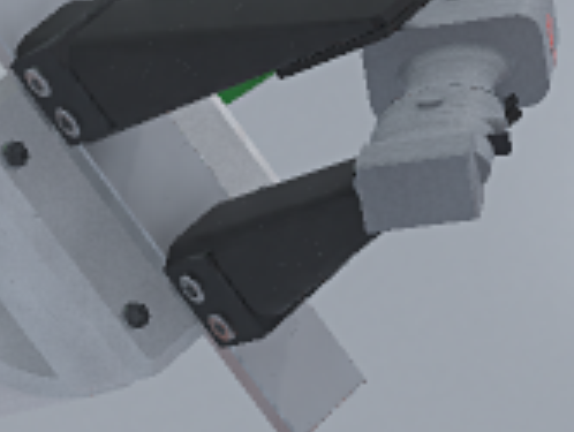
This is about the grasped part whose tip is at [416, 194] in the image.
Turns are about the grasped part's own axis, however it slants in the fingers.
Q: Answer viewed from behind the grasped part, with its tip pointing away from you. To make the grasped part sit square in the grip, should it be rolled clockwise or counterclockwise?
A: Clockwise

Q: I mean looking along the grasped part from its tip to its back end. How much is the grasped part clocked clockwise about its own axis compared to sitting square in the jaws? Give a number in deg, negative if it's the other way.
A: 26

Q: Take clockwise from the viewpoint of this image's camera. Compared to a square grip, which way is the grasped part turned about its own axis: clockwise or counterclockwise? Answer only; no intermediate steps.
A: Clockwise
